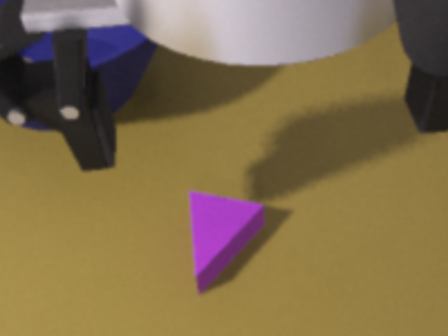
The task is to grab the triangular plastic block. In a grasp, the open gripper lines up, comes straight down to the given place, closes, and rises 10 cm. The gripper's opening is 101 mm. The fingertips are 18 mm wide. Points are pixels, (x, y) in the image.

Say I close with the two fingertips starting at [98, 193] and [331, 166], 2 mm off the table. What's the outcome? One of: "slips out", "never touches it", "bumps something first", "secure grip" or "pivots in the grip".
never touches it
